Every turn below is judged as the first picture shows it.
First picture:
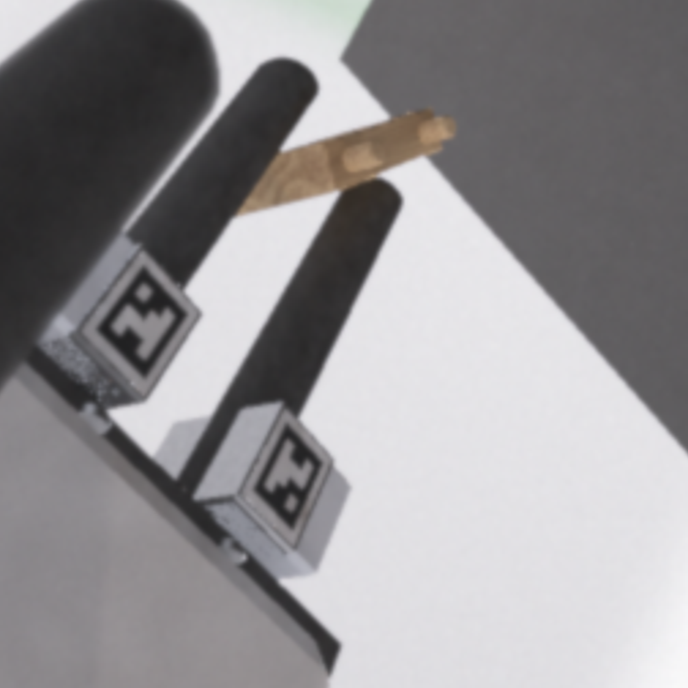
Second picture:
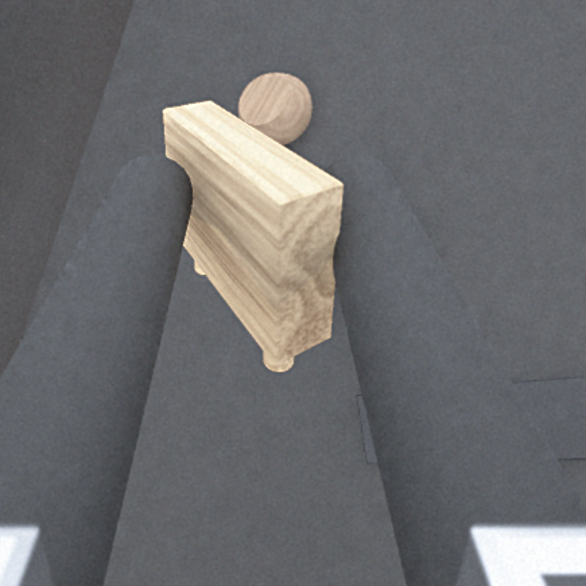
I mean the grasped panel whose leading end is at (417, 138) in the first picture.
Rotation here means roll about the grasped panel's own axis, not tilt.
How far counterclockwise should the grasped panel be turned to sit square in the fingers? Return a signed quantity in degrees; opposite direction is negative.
31.1

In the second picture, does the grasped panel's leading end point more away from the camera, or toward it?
Away

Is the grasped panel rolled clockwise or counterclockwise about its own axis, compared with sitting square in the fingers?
Clockwise
